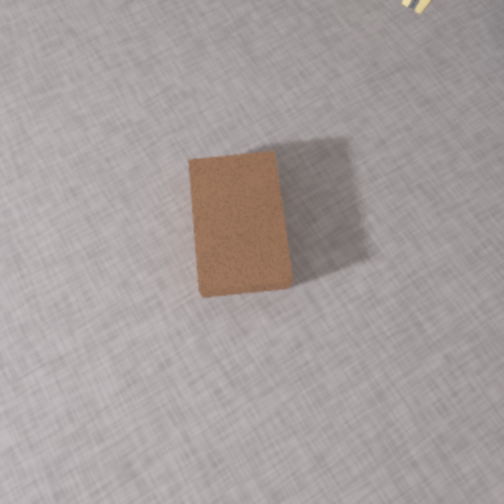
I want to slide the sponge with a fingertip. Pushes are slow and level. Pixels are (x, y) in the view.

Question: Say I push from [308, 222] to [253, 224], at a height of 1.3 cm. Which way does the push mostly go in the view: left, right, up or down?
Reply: left

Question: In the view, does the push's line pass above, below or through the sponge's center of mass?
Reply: Through it

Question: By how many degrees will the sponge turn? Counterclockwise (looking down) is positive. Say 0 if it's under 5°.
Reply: 0
